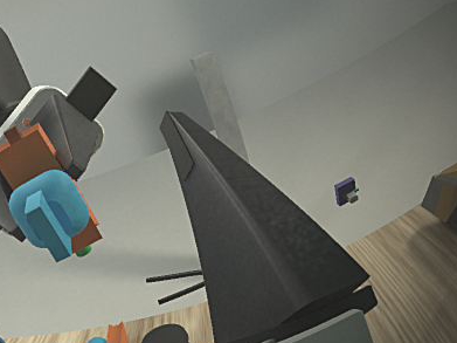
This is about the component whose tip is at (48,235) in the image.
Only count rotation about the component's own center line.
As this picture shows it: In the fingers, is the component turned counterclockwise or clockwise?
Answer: clockwise

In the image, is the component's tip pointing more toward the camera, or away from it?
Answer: toward

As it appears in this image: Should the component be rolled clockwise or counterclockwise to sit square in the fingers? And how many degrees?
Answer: counterclockwise, 19 degrees

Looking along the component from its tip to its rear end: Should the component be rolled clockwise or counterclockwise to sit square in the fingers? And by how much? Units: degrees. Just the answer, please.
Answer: counterclockwise, 19 degrees

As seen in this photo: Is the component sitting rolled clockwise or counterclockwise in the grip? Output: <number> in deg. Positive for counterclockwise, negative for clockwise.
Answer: -19
